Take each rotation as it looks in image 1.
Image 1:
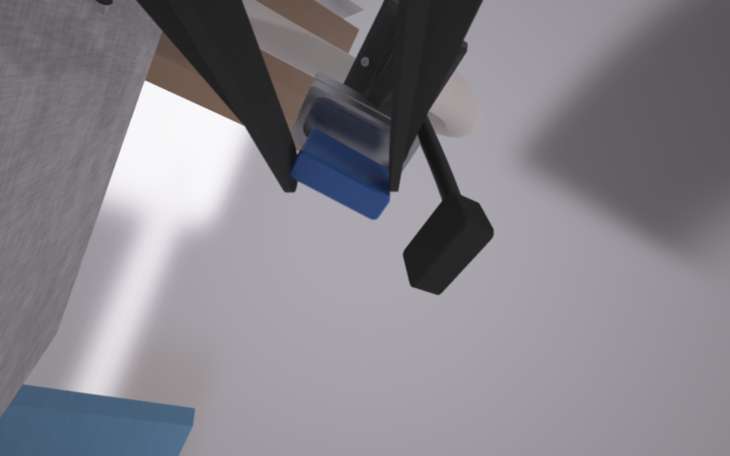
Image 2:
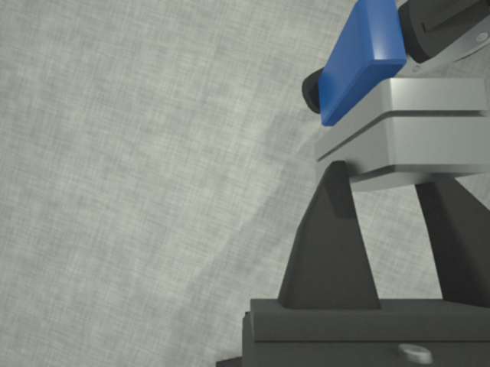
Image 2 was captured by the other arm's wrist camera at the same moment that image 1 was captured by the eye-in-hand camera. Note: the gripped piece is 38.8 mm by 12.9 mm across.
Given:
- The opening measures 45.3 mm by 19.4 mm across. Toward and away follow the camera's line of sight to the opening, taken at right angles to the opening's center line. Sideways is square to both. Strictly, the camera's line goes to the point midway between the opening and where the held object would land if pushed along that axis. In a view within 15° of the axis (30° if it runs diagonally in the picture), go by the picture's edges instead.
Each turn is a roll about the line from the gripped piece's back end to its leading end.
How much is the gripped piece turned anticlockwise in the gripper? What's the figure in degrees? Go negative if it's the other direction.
-30

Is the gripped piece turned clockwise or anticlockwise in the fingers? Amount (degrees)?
clockwise, 30°

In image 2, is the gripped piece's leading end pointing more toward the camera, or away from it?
toward
